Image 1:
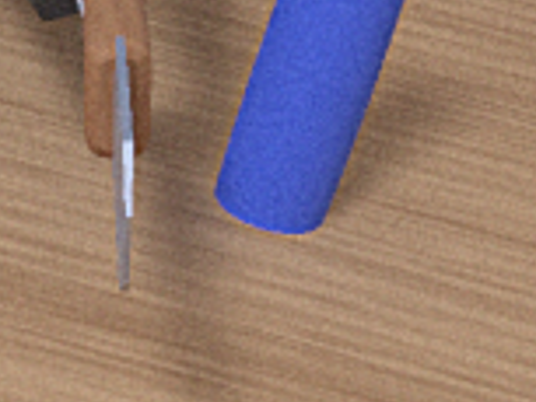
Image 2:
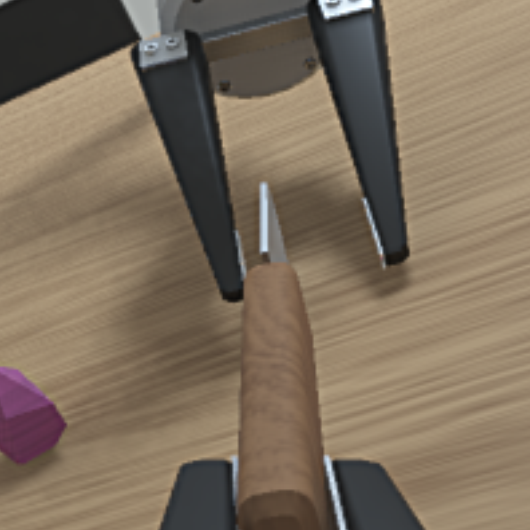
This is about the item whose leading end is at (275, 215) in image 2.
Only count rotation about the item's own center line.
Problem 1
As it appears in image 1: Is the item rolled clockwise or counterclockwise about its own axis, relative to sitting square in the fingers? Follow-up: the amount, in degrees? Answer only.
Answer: clockwise, 14°

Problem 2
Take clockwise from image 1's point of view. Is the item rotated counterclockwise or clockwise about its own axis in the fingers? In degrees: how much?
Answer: clockwise, 14°

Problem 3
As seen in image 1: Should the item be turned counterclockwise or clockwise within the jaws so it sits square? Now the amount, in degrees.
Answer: counterclockwise, 14°

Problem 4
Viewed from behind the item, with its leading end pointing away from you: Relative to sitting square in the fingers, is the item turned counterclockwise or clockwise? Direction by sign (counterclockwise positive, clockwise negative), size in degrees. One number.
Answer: 14
